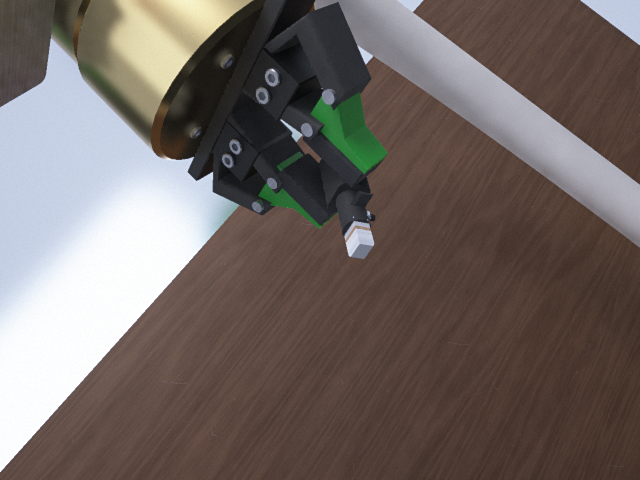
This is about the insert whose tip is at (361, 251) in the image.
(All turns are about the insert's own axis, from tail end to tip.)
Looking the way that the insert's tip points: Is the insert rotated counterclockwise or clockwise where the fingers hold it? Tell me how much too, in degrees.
clockwise, 3 deg
